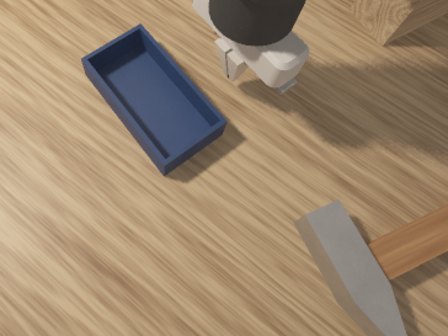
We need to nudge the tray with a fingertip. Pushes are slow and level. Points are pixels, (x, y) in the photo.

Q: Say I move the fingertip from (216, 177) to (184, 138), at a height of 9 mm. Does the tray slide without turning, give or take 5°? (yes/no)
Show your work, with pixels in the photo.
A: In the photo, it goes mostly up.
The center of mass is at (151, 99).
The push's line passes through the center of mass.
Pushing up, through the center of mass, slides it with almost no turn.
Answer: yes
